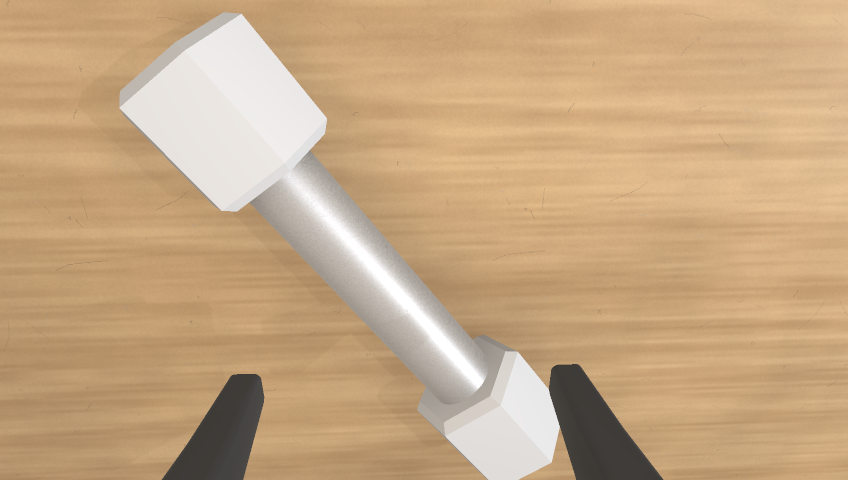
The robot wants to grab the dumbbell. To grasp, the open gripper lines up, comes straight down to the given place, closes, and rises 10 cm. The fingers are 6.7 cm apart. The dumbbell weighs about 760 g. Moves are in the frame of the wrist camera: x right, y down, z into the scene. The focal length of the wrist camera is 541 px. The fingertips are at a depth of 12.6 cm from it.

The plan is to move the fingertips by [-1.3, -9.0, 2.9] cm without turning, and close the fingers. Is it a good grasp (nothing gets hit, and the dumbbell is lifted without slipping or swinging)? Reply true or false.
false
